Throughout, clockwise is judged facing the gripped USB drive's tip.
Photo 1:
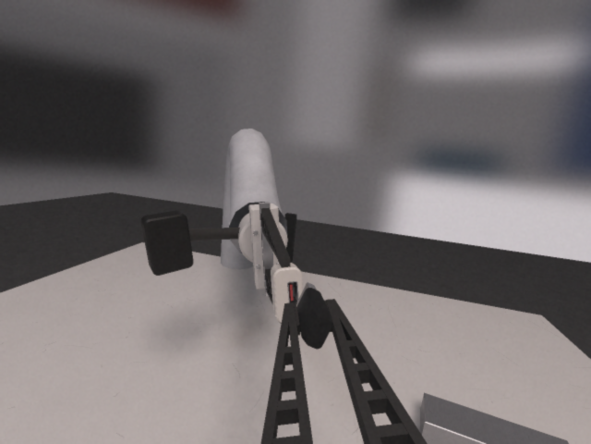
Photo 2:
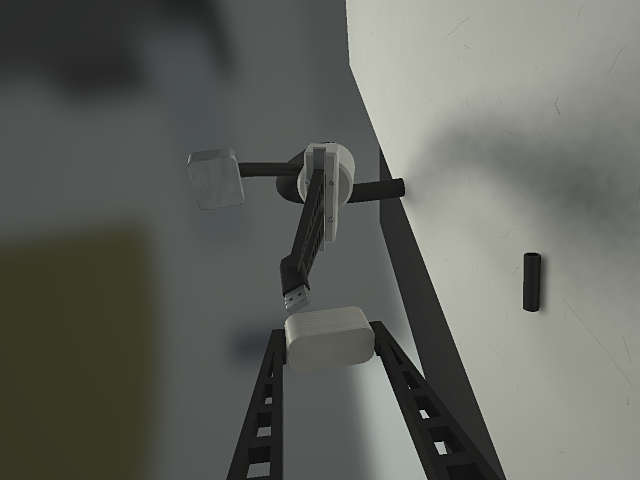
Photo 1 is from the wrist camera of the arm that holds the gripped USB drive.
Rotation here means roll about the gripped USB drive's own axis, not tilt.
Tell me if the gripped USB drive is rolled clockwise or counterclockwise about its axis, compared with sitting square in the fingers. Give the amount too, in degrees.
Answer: 30° counterclockwise
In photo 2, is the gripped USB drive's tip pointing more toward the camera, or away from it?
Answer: toward
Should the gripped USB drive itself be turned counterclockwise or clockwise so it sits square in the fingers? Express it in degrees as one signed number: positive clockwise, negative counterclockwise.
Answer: 30
